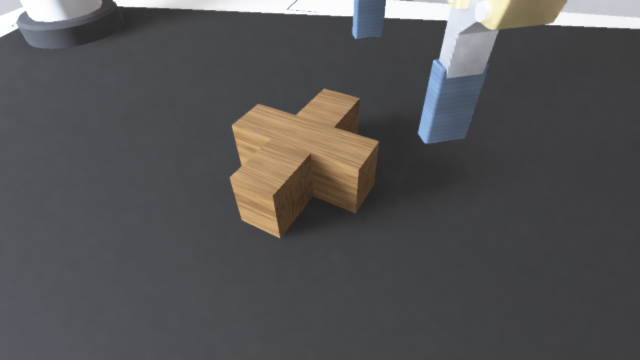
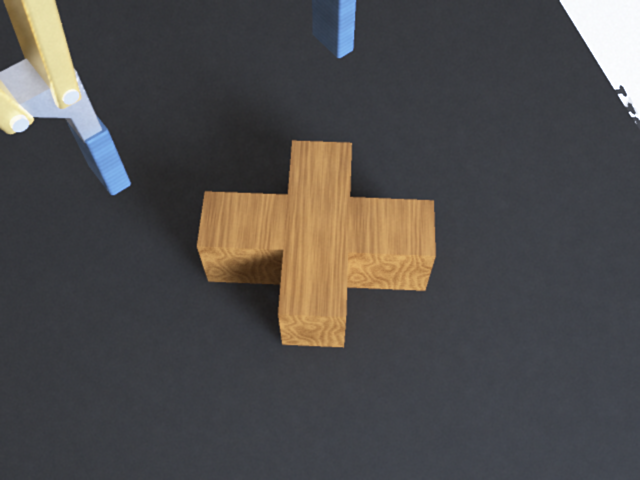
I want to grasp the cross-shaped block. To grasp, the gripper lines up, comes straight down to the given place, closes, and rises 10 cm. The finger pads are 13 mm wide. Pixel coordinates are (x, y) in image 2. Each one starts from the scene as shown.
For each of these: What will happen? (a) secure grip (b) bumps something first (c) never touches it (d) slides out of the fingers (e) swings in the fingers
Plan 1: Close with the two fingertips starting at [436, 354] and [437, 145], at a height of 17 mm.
a
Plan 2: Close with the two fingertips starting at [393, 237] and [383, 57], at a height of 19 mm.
b
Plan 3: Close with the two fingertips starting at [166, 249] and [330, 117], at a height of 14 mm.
d
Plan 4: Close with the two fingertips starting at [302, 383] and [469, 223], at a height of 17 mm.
d
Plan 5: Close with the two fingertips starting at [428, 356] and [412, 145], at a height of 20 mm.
a
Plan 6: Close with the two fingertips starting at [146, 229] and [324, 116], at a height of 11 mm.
c
